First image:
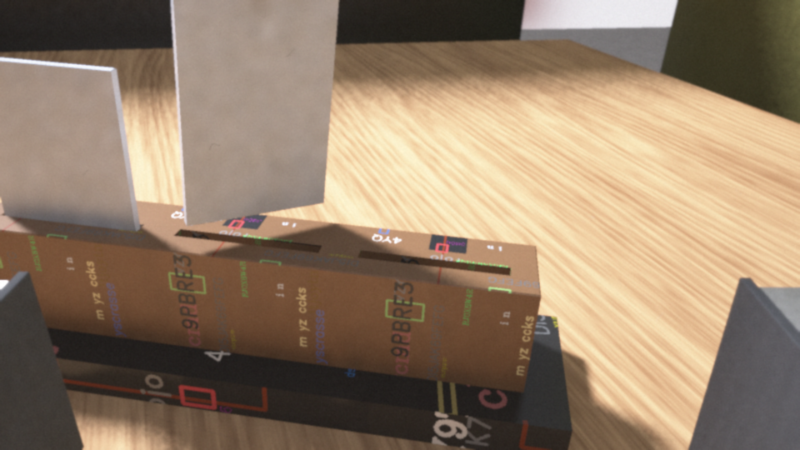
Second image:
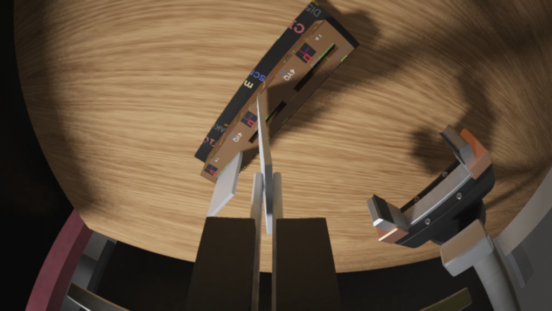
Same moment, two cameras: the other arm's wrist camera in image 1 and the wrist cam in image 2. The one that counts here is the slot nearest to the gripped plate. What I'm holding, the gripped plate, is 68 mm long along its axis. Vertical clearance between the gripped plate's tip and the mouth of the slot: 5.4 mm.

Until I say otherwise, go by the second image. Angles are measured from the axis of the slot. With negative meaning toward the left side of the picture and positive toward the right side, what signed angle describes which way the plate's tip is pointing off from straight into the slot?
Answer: -5.8°
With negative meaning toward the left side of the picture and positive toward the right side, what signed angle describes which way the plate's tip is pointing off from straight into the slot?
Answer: -5.8°
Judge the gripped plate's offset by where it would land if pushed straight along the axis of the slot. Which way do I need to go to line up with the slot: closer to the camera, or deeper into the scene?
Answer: Deeper into the scene.
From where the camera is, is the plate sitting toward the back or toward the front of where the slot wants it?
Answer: front
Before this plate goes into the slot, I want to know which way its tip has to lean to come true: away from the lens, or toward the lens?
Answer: Toward the lens
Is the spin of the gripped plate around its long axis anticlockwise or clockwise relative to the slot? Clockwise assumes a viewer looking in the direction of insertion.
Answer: anticlockwise
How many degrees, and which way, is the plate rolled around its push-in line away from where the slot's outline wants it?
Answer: 38.4° counterclockwise.
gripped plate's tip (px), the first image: [257, 212]
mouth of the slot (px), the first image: [247, 240]
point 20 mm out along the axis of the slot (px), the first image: [243, 167]
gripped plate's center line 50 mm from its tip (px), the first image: [259, 14]
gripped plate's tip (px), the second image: [259, 121]
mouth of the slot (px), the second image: [266, 123]
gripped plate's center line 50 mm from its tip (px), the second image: [265, 173]
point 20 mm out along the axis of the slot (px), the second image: [265, 139]
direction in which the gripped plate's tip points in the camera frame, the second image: [-0.09, -0.57, 0.81]
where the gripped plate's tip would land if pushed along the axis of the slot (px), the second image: [260, 117]
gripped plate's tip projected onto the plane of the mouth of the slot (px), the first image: [258, 231]
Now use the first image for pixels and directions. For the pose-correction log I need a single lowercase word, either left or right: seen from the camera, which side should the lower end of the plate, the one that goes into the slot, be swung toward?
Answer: right
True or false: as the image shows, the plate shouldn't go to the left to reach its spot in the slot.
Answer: False
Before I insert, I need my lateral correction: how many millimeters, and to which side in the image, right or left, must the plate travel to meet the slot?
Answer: 2.8 mm, left
